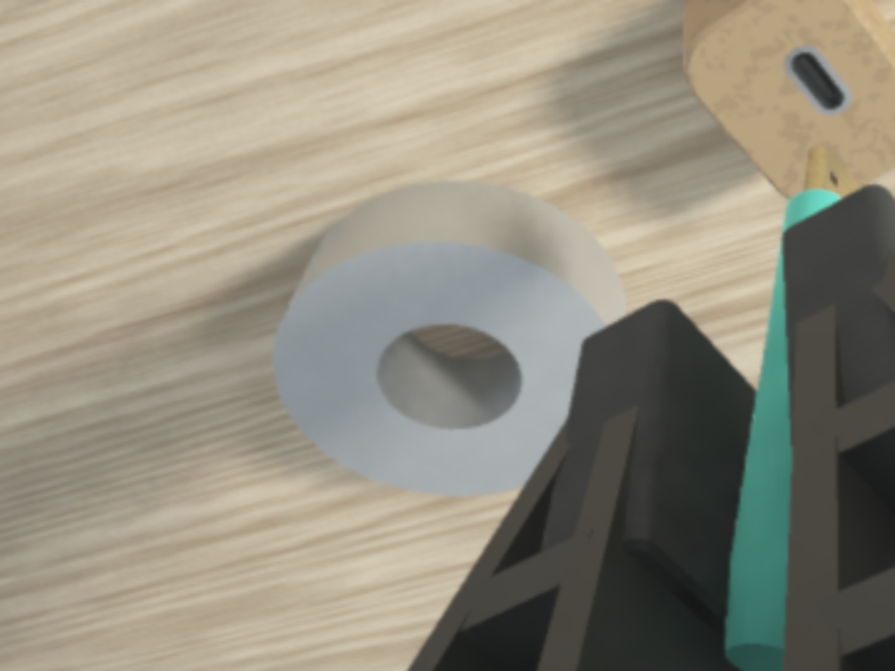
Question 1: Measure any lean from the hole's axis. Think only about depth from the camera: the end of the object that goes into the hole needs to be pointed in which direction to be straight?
Away from the camera
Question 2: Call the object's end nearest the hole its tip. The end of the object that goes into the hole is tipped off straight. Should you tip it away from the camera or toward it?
away
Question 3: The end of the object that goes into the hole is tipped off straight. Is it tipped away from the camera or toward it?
toward
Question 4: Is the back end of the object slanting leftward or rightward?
It slants leftward.
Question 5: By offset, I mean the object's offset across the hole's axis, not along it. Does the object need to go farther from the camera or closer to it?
Closer to the camera, by 1.2 mm.
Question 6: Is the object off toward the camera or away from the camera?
away from the camera
